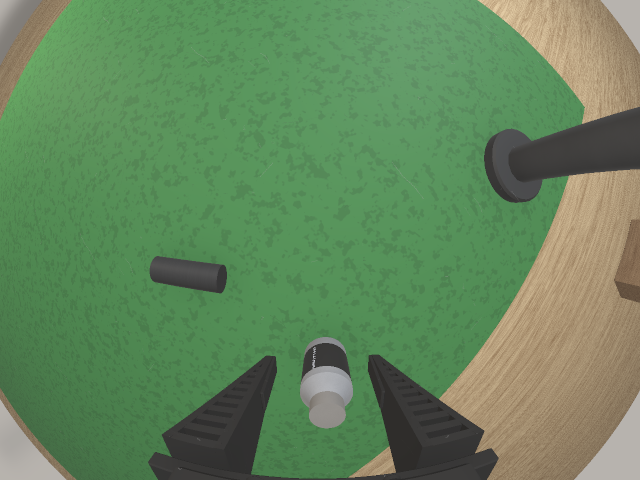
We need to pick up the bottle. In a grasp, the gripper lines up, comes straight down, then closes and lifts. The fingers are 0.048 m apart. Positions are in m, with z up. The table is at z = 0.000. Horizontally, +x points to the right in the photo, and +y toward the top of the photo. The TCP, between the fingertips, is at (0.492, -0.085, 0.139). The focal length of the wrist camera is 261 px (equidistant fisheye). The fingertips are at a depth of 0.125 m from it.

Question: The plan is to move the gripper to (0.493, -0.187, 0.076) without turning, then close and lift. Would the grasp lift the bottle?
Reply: No.
